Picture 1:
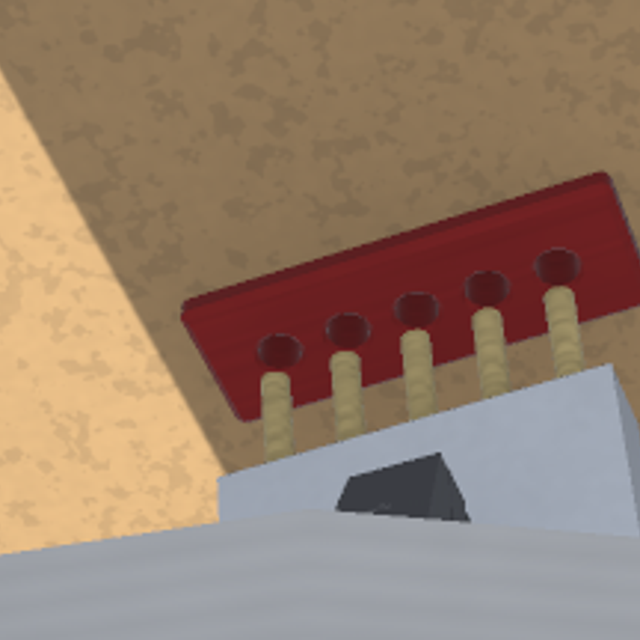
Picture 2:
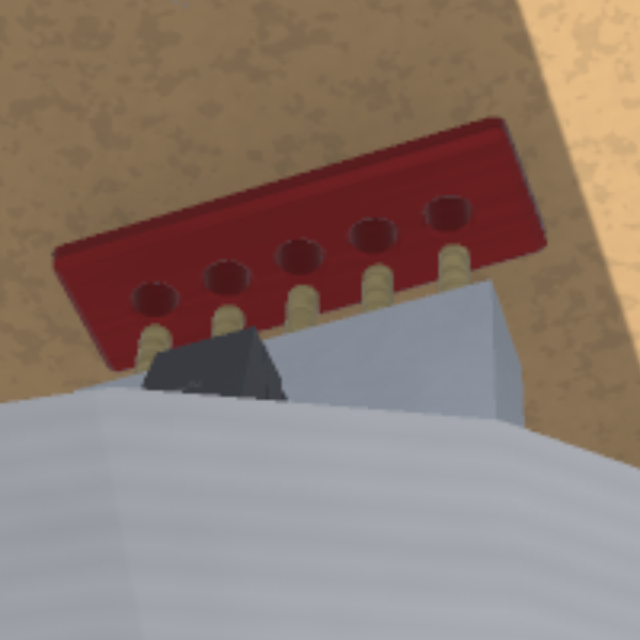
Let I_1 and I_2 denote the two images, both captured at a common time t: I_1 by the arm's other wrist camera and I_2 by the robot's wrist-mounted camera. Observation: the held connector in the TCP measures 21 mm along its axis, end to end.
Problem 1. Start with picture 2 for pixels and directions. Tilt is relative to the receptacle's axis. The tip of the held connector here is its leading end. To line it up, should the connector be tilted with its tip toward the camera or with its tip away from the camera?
Tilt it 10° with its tip toward the camera.
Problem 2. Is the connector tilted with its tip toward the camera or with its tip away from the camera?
It's tilted 10° with its tip away from the camera.
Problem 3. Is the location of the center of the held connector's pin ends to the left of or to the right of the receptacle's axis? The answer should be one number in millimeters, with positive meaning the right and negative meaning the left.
0
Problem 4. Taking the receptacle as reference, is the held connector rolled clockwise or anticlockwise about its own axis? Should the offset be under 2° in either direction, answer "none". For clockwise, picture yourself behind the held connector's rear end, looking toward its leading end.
none
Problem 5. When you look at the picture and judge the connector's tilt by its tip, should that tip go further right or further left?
The tip should go further left.
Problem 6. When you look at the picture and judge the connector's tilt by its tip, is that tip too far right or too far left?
The tip is too far right.
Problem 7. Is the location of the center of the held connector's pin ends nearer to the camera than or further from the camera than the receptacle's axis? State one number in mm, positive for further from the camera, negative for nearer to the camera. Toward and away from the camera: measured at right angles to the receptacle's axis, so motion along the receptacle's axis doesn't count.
0
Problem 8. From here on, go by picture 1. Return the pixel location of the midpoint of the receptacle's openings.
(417, 313)
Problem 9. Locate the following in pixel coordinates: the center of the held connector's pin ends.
(415, 339)
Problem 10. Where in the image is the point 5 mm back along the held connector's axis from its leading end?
(424, 422)
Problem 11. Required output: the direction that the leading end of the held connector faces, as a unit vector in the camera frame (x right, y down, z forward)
[-0.10, -0.81, 0.58]
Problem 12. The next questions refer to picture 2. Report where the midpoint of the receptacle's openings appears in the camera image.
(299, 260)
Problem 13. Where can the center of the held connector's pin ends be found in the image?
(303, 298)
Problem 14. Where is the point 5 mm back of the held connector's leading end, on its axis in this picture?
(298, 358)
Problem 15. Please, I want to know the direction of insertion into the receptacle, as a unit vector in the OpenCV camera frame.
[-0.03, -0.70, 0.71]
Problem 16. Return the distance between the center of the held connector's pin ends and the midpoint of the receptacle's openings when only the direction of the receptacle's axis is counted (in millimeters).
2
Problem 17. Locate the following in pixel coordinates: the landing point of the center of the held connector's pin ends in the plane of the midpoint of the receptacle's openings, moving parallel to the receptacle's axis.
(301, 264)
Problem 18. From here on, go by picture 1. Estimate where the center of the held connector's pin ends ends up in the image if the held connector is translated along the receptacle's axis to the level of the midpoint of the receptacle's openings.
(415, 308)
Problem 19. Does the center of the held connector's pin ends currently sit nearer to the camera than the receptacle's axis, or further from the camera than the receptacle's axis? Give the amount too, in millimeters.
0 mm
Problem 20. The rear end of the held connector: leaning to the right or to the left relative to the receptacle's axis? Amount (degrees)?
4° right
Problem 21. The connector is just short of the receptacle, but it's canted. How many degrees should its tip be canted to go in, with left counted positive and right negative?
-4°
